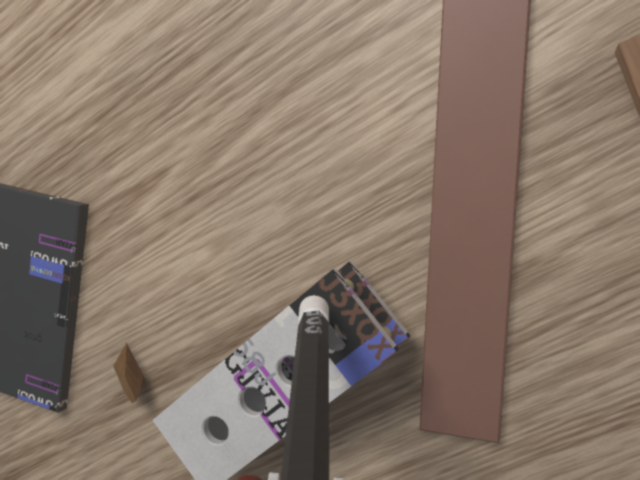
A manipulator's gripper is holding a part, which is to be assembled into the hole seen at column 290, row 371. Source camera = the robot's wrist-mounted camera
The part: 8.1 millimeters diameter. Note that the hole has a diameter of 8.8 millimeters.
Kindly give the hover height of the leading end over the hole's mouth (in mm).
6.5

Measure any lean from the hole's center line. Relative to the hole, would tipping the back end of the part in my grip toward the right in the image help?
No

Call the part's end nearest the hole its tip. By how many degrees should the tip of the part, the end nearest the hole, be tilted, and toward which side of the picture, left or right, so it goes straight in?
19° to the right

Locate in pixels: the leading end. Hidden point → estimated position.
[314, 308]

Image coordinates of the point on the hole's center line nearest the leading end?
[282, 377]

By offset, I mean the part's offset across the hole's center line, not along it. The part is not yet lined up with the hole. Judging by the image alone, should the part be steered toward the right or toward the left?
Toward the left

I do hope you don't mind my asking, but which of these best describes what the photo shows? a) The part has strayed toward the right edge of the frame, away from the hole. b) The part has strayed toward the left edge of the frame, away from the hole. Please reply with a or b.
a

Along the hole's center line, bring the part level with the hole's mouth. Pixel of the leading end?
[321, 303]

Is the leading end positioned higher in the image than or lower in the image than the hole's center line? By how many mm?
21.0 mm higher

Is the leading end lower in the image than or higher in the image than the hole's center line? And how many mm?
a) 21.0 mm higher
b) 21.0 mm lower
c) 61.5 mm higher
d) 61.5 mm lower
a

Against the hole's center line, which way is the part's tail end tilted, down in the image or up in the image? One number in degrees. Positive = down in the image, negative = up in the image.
7

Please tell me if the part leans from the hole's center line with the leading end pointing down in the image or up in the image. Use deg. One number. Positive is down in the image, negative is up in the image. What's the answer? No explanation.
-7

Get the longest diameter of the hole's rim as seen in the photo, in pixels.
30

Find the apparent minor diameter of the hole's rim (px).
26

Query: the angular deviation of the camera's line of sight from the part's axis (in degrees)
19

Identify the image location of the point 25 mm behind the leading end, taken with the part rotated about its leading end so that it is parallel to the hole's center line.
[278, 329]
